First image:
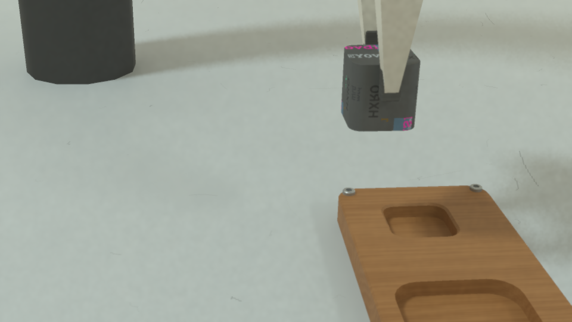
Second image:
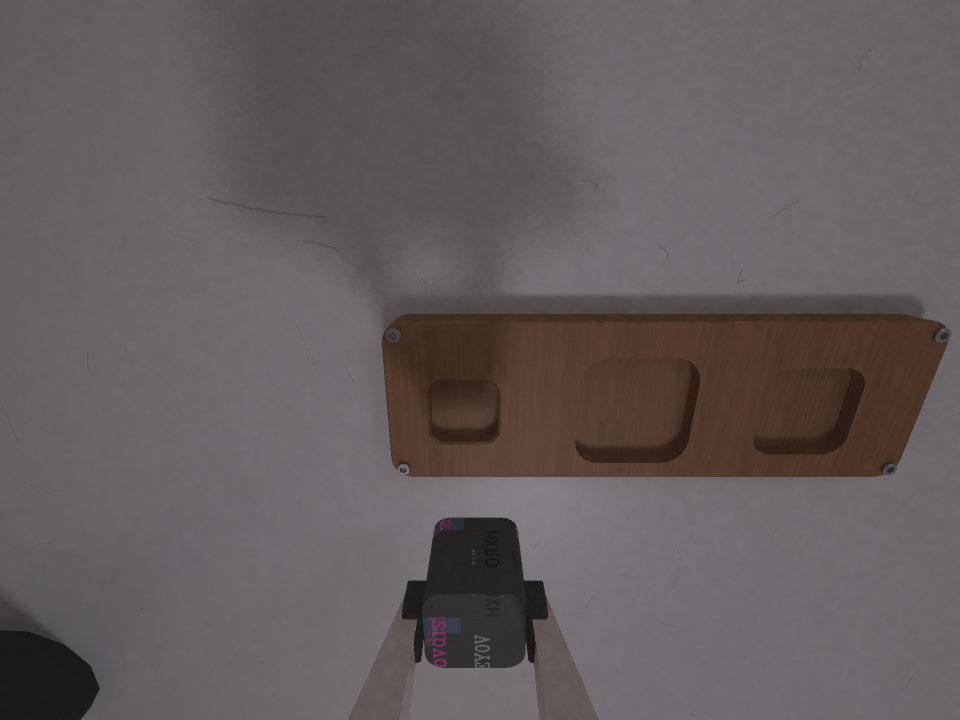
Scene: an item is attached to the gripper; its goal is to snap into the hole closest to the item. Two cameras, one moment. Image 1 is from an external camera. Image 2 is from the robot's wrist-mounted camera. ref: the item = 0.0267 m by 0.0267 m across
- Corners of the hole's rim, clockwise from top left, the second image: [428, 381], [498, 381], [497, 443], [431, 443]
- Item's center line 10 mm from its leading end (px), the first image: [378, 95]
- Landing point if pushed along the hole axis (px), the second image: [477, 461]
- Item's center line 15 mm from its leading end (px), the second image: [475, 591]
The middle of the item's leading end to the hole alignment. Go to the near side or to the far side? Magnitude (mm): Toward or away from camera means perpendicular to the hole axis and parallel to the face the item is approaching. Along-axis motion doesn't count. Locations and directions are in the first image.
11.6 mm to the far side
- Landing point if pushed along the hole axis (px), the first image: [368, 227]
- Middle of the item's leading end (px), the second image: [475, 550]
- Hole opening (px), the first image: [419, 219]
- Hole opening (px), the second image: [464, 413]
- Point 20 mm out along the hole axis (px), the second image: [461, 437]
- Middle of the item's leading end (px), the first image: [376, 118]
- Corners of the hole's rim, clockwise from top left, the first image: [380, 205], [442, 203], [461, 234], [394, 237]
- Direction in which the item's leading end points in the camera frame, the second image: [0.00, -0.33, 0.94]
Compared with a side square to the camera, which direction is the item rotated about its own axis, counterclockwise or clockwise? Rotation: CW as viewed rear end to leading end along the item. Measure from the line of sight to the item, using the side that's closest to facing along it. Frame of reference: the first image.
Counterclockwise
